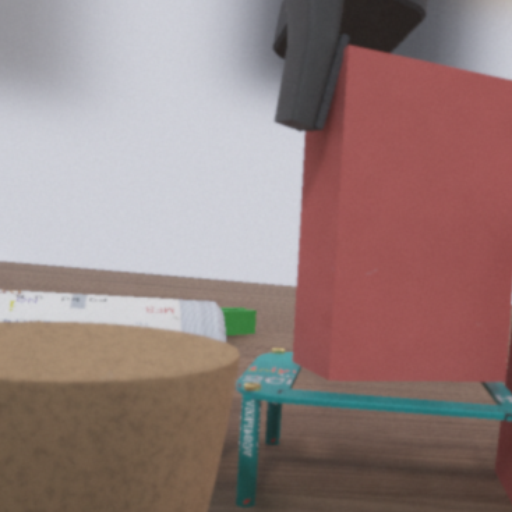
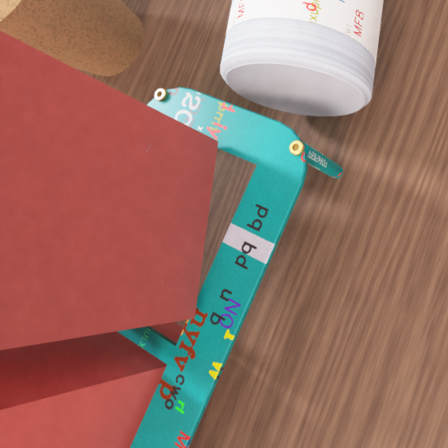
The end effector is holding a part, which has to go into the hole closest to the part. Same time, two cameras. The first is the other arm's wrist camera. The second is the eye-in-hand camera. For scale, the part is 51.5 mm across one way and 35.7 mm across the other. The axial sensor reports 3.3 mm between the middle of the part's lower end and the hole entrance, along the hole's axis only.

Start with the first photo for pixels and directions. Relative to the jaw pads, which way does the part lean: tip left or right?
right
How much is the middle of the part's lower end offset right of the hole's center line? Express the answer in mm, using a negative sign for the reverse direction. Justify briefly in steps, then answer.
Tip at (396, 371), hole at (394, 381)
Gap along the axis ≈ 3.3 mm
Pushed straight in, it lands at (395, 382)
Its miss has a component of 0.6 px right
Scale that way ≈ 3.46 px/mm
Offset = 0.6 / 3.46 = 0.2 mm
Answer: 0.2
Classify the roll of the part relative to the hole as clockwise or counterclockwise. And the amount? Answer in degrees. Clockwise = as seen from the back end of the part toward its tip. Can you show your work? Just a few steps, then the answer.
Across its tip, its midline runs from (309, 370) to (474, 372)
Matched to the hole, that would run from (305, 366) to (484, 376)
So it's rolled about 20° counterclockwise
Answer: counterclockwise, 20 degrees
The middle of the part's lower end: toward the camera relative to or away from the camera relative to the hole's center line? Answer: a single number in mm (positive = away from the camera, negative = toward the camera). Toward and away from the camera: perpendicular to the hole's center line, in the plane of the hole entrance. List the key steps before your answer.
The first photo: tip at (396, 371), hole at (394, 381)
The second photo: tip at (153, 224), hole at (166, 227)
Let g be the gap along the axis, d the offset away from the first photo's camera, and s the offset to the right in the first photo
s ≈ 0.2 mm
In the first photo it looks 2.8 mm out along the axis: 0.98 g + 0.2 d = 2.8
In the second photo it looks 3.5 mm out along the axis: 0.66 g - 0.71 d + 0.24 s = 3.5
Solving: g = 3.2 mm, d = -1.9 mm
Answer: -1.9
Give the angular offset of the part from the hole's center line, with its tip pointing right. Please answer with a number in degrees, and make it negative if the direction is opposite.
1
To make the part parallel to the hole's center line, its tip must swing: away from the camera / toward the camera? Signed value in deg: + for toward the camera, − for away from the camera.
-4
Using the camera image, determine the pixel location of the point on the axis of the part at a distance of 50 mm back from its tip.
(408, 195)
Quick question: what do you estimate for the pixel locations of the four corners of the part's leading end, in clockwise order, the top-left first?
(292, 361), (447, 364), (505, 381), (328, 380)
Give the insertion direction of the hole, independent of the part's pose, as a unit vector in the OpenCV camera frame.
[-0.10, 0.98, 0.17]
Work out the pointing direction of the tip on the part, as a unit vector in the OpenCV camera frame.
[-0.07, 0.99, 0.11]
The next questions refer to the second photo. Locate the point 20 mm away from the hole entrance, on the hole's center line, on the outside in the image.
(111, 219)
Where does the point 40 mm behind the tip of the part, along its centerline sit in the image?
(25, 204)
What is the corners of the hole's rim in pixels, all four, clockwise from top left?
(157, 123), (256, 164), (175, 346), (81, 286)
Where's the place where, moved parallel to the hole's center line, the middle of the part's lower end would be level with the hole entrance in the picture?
(161, 225)
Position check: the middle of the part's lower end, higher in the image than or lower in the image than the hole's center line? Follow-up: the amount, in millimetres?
higher, 0.4 mm
